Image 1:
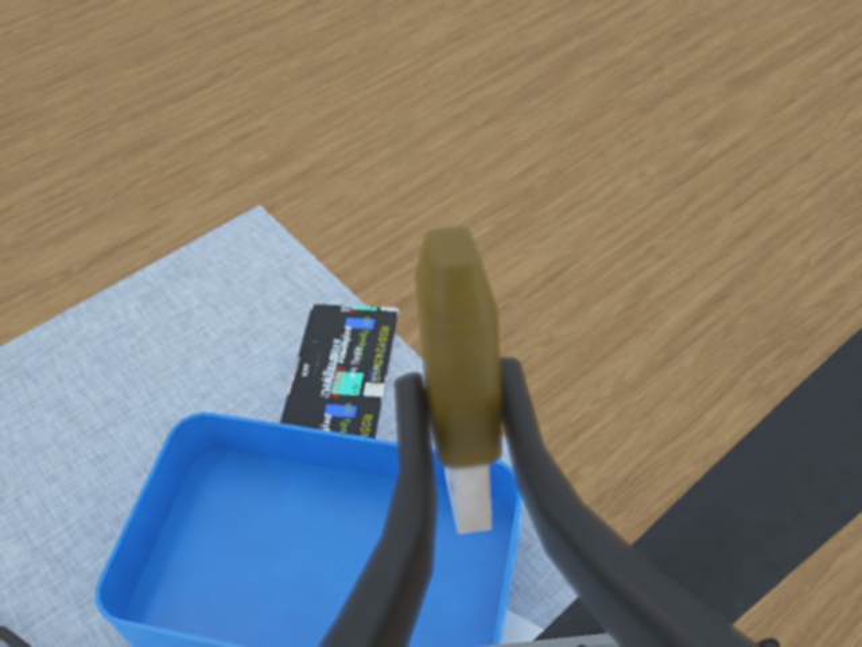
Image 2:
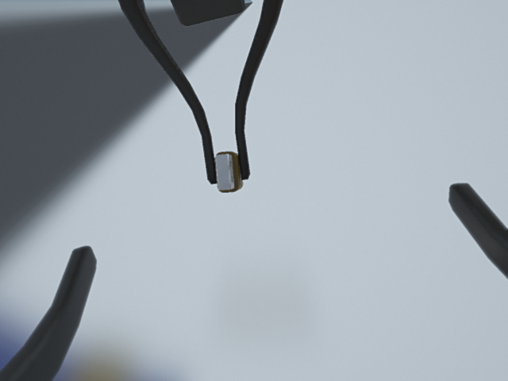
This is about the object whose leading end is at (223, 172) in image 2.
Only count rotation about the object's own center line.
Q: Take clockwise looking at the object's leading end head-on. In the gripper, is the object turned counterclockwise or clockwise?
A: clockwise
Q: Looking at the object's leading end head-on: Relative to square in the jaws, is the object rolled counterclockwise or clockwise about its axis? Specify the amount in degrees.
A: 3 degrees clockwise
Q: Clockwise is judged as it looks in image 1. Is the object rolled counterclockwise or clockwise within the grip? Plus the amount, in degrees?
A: 3 degrees counterclockwise
